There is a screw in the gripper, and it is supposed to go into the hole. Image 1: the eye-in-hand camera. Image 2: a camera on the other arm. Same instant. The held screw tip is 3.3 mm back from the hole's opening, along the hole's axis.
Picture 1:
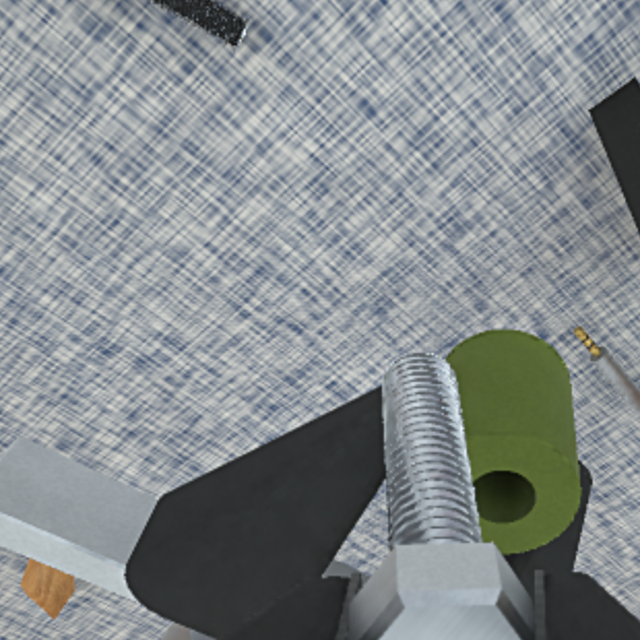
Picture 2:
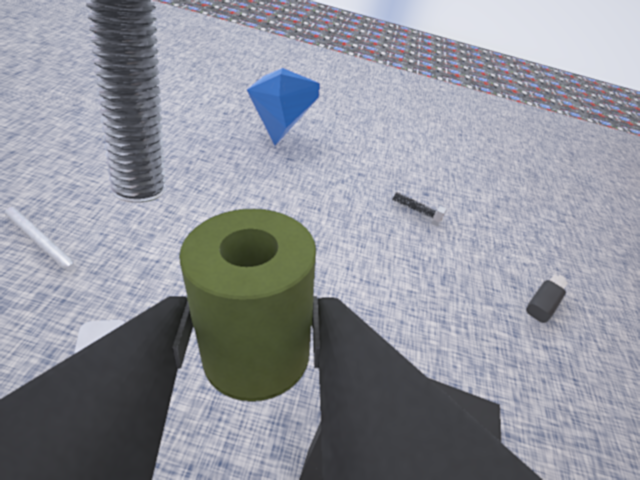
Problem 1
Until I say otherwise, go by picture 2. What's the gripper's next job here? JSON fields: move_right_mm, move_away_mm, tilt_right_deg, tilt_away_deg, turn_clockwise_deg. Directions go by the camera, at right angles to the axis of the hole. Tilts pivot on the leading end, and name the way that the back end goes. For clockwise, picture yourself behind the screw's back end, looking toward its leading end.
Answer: {"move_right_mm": 17.7, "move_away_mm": -17.9, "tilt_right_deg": -8, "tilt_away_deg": -3, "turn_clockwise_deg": 0}
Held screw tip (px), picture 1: (419, 381)
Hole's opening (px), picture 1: (502, 497)
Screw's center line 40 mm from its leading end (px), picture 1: (440, 589)
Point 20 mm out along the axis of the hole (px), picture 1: (500, 589)
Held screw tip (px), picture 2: (138, 190)
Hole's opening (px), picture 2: (249, 246)
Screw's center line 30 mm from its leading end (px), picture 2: (123, 20)
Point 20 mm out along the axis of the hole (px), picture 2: (241, 146)
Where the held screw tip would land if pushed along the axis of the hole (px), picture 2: (142, 204)
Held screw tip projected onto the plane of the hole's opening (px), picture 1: (421, 369)

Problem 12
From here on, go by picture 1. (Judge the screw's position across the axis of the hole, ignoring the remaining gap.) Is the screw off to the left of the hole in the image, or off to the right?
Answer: It's off to the left.
